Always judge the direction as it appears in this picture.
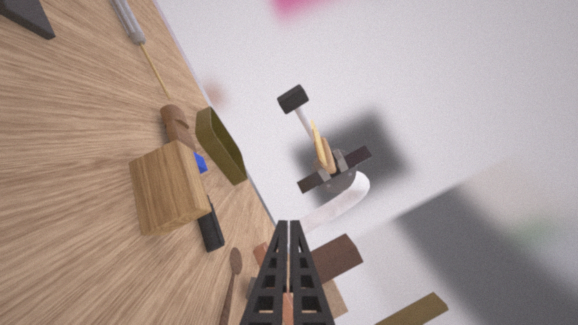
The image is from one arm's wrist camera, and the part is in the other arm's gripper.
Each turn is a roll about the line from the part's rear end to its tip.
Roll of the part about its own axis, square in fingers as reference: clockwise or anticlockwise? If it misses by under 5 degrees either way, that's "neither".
clockwise

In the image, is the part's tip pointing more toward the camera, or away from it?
toward

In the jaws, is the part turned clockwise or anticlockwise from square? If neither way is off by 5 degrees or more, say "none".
clockwise
